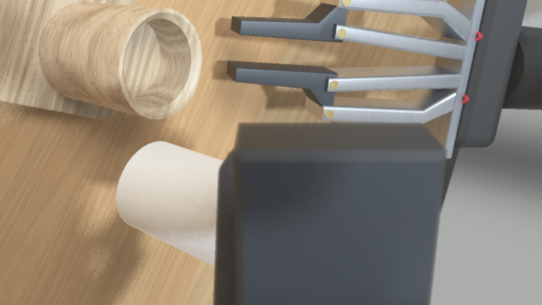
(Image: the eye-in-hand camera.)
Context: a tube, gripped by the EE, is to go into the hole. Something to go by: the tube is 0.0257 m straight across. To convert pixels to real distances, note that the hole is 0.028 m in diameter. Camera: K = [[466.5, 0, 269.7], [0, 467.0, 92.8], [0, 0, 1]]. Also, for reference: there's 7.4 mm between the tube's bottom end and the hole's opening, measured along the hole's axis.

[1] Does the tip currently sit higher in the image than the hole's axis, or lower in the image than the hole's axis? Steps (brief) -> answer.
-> Tip at (151, 183), hole at (164, 64)
Gap along the axis ≈ 7.4 mm
Pushed straight in, it lands at (134, 177)
Its miss has a component of 116.9 px down in the image
Scale that way ≈ 3.29 px/mm
Offset = 116.9 / 3.29 = 35.5 mm
=> Lower

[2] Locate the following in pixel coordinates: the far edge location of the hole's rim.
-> (193, 76)

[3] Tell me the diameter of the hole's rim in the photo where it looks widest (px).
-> 90

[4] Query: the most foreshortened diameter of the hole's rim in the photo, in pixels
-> 66

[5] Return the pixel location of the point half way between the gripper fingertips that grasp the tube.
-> (287, 230)

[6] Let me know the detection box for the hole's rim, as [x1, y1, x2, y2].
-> [128, 19, 195, 109]

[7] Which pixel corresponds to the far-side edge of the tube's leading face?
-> (179, 186)

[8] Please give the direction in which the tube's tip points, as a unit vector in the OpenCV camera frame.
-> [-0.83, -0.18, 0.52]

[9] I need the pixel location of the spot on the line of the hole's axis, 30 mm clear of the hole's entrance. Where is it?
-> (242, 77)

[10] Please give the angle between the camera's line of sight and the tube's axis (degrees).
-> 48
